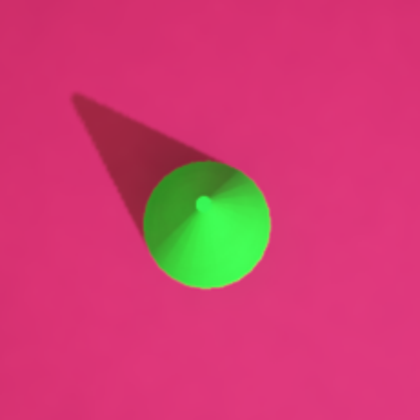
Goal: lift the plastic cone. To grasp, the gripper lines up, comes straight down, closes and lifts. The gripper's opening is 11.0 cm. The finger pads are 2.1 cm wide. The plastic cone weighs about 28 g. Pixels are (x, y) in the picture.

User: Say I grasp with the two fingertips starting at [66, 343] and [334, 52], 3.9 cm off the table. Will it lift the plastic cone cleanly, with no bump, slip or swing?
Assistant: Yes.
